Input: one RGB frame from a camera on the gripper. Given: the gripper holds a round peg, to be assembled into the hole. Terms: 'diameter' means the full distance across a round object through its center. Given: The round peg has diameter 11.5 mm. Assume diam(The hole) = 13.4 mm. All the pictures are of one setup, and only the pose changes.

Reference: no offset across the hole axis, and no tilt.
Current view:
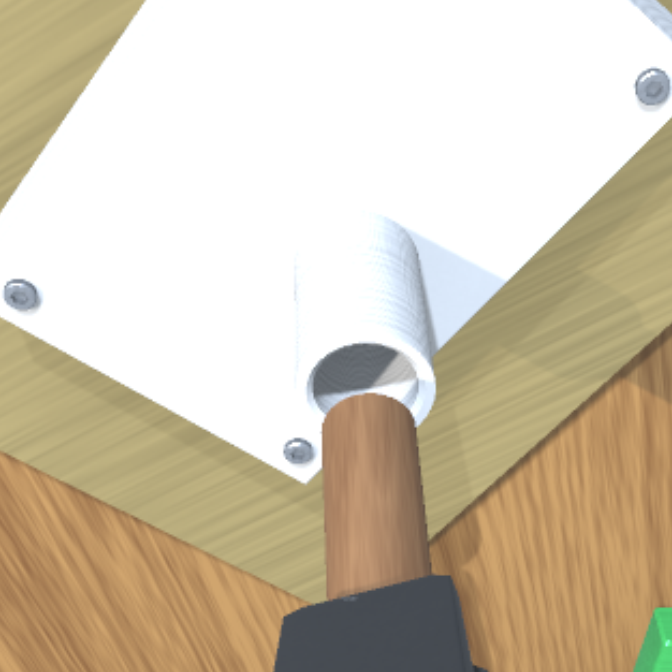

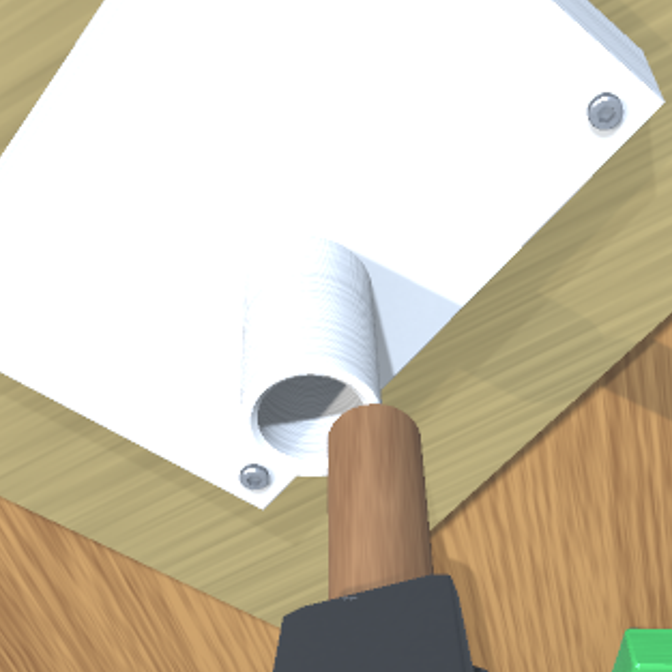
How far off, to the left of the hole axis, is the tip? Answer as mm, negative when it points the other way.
-8
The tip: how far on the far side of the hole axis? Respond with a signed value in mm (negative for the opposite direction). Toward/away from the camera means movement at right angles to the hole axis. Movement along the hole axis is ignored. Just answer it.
1
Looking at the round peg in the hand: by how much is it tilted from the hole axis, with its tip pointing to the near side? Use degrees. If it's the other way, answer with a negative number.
-2.5
